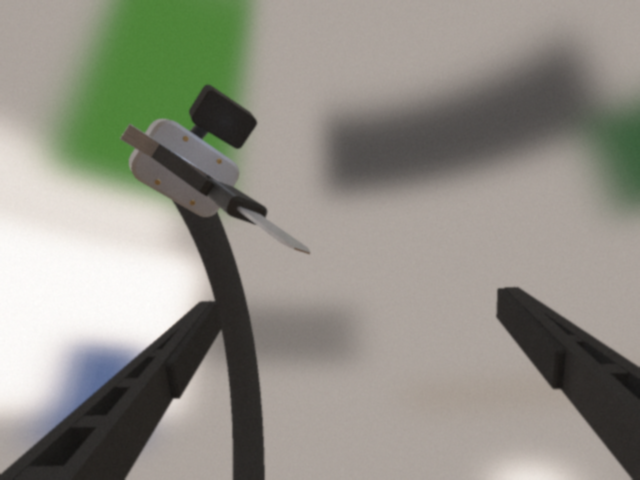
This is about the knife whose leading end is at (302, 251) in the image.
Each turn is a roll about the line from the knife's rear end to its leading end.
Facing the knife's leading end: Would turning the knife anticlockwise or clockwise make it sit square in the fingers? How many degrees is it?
Clockwise, 12°
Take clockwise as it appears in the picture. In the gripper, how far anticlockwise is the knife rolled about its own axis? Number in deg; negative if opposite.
12
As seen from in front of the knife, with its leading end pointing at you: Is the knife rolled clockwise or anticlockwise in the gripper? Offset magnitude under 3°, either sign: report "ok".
Anticlockwise
